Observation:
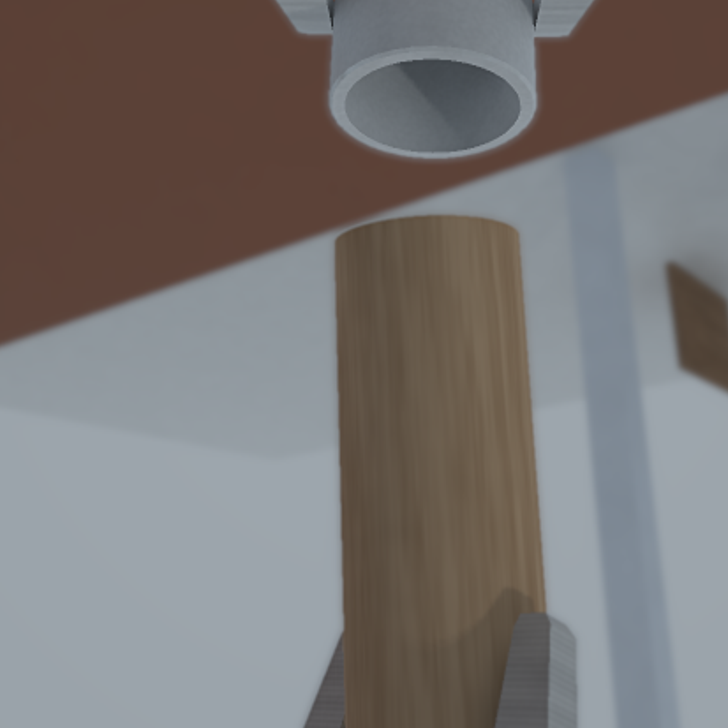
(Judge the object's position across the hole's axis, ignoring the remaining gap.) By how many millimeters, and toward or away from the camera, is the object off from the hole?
2 mm toward the camera.
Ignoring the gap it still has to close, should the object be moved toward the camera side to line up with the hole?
No
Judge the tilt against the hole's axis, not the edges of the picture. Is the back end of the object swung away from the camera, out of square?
Yes
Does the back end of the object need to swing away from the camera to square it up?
No
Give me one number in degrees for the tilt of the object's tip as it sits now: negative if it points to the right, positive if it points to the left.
+3°
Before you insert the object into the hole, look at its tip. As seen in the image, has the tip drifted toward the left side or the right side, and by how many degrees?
The left side, 3 degrees
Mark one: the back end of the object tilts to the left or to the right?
right
